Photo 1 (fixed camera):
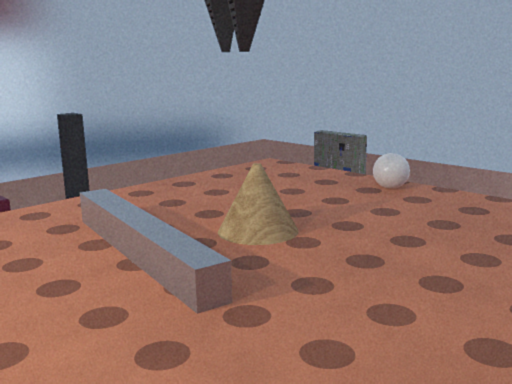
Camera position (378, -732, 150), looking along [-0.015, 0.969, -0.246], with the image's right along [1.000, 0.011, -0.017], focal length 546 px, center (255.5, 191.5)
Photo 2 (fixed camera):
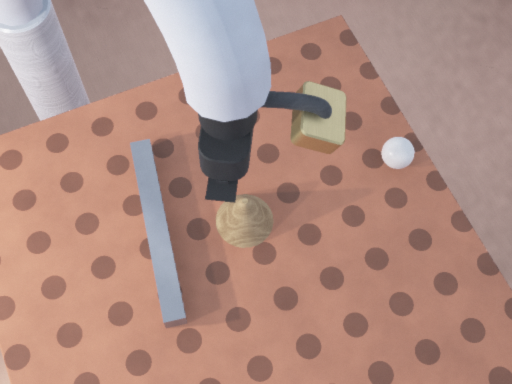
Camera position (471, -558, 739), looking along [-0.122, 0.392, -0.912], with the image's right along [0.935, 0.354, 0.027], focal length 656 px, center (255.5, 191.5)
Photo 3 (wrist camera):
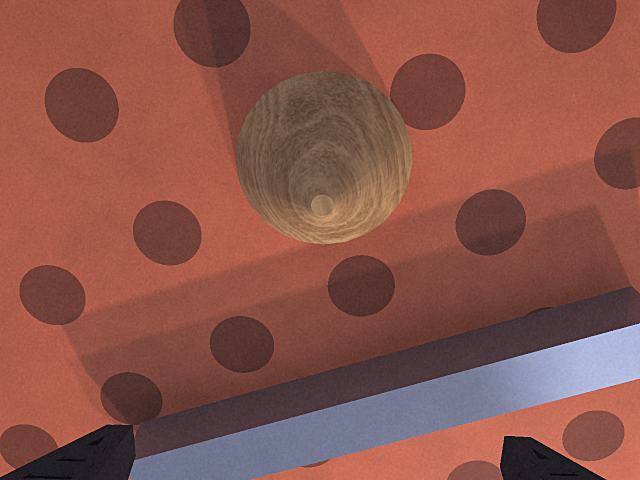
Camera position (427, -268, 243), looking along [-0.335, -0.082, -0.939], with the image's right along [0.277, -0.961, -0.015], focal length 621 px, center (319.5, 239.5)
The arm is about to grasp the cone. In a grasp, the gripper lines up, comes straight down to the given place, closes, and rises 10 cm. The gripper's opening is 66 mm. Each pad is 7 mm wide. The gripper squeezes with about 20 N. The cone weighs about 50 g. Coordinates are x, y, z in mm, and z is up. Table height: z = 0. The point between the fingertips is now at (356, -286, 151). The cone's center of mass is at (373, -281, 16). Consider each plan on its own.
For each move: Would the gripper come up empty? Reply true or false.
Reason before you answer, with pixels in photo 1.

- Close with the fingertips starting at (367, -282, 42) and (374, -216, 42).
Open fingertips: (251, 184) and (258, 168)
Their height above the table: 42 mm
Way in: a finger hits the cone at (253, 164).
Answer: true

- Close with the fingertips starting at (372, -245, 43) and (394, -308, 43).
Open fingertips: (257, 174) and (283, 190)
Their height above the table: 43 mm
Way in: clear.
The fingers overlap it by 8 mm from their tips.
They meet a corner or a slope.
That's too steep for friction to hold.
Answer: true
